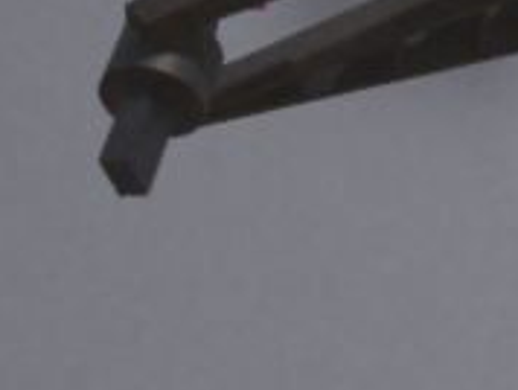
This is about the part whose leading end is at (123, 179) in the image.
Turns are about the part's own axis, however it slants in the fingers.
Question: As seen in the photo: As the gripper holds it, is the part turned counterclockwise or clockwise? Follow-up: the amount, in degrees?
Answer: counterclockwise, 16 deg
